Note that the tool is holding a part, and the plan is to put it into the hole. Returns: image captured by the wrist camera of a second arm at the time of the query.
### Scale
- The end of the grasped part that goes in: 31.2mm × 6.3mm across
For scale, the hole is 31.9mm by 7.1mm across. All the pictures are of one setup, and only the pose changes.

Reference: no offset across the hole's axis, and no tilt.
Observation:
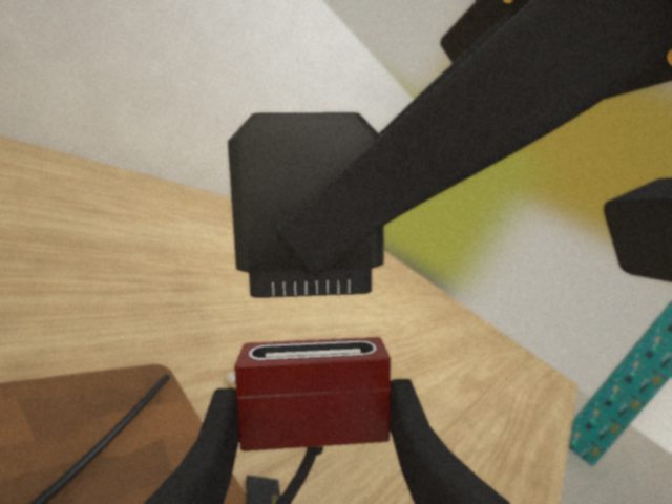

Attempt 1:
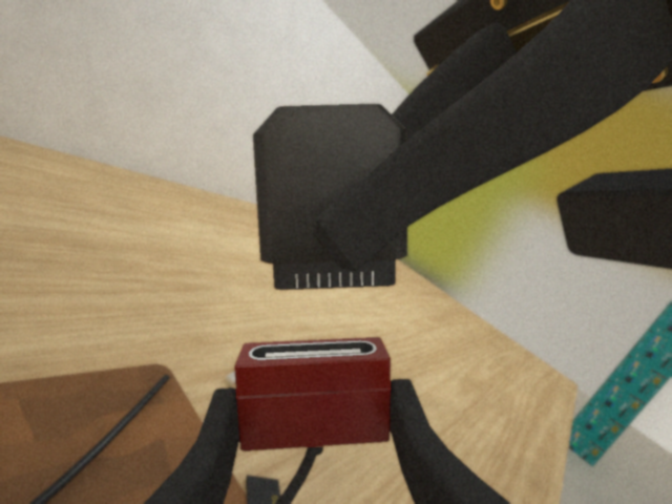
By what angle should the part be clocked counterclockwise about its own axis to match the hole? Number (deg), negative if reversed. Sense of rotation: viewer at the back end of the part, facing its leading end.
3
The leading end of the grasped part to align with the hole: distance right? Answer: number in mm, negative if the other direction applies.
-6.0
